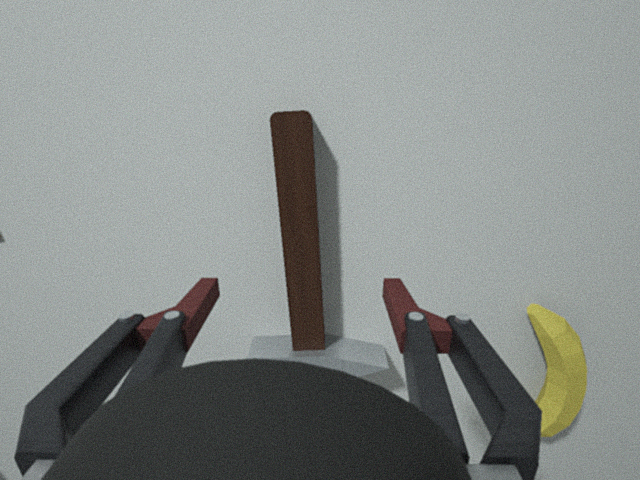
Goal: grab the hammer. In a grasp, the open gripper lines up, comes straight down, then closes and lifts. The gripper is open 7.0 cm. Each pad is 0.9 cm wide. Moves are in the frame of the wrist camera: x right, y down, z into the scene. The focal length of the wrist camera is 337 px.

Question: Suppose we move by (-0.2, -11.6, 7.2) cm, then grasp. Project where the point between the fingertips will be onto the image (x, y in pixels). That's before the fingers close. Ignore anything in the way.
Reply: (304, 90)

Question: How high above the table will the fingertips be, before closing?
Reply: 0.7 cm

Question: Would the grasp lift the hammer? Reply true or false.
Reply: false

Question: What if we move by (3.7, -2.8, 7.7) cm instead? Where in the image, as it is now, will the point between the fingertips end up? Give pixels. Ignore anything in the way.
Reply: (364, 228)

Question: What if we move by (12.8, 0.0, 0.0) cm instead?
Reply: (599, 287)

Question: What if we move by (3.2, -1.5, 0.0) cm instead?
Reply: (375, 252)

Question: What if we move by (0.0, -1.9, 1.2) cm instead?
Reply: (302, 242)
